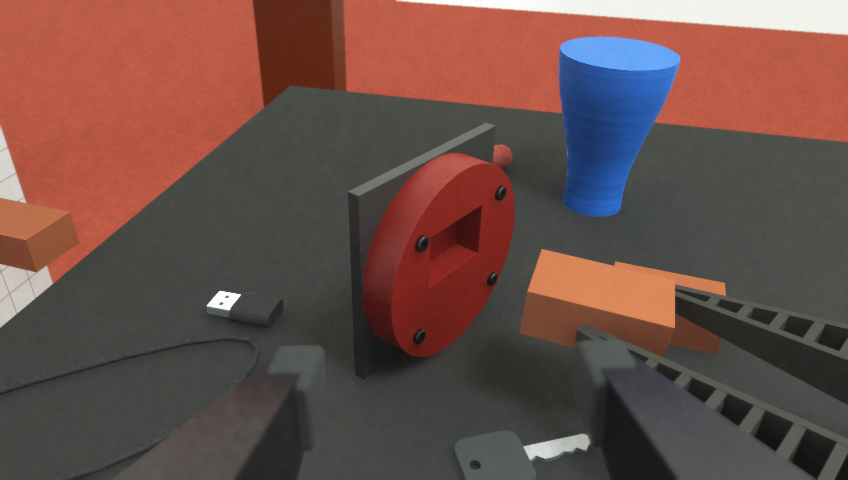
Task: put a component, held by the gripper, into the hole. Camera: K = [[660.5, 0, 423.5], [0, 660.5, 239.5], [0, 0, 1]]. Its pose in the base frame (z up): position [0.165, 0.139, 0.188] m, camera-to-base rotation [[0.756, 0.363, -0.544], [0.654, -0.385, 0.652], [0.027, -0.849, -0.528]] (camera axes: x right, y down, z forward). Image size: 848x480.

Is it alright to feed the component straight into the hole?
Not yet. Tilt the component's back end 10° toward the bottom of the picture and 18° nearer to the camera, pivoting on its tip. Move the component 3.6 mm toward the top of the picture and 2.3 mm nearer to the camera. Then guide it straight in.

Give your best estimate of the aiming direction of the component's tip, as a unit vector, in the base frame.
[-0.92, -0.38, 0.05]

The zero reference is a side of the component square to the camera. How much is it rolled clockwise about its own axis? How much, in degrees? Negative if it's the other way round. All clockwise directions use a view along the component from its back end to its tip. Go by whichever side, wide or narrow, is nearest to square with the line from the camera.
-35

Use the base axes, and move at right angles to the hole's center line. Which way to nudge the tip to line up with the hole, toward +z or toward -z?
+z

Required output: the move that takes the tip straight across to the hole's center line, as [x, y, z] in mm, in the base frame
[0.0, 0.5, 4.3]
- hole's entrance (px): (455, 246)
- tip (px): (530, 289)
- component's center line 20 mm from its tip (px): (586, 303)
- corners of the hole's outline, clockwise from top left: (430, 237), (482, 204), (478, 253), (428, 289)
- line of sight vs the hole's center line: 61°
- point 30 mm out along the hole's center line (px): (522, 275)
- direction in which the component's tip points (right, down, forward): [-0.95, -0.23, 0.23]
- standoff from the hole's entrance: 34.4 mm
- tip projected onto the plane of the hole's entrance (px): (454, 255)
